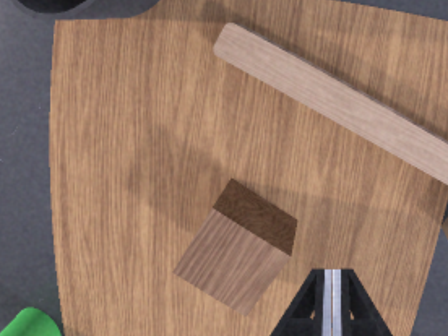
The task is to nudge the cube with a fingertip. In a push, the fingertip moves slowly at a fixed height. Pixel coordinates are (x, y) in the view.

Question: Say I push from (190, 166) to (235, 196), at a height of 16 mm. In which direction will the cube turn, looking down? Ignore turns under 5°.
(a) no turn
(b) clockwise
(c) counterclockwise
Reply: b
